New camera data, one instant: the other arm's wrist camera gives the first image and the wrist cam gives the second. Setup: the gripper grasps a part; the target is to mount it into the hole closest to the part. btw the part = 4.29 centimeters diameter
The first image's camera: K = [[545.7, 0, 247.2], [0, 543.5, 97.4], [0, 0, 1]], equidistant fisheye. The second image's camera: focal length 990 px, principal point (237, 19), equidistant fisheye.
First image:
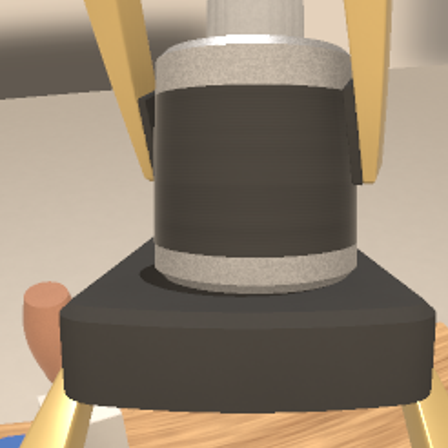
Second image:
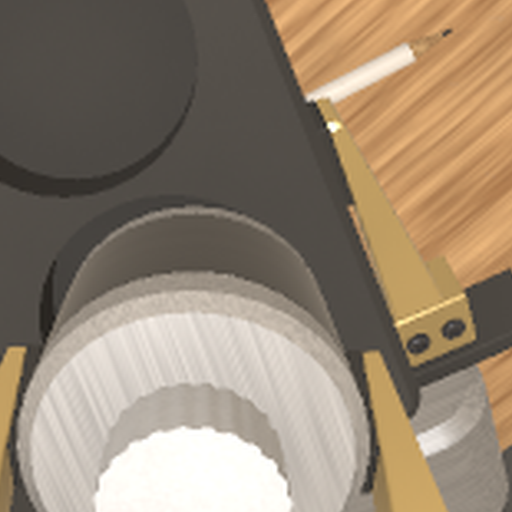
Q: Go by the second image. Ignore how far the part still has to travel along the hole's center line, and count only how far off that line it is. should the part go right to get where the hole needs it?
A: no
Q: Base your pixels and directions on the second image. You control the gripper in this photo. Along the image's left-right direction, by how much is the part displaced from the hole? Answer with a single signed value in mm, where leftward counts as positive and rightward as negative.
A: -4 mm
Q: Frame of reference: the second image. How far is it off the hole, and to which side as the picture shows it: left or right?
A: 4 mm to the right
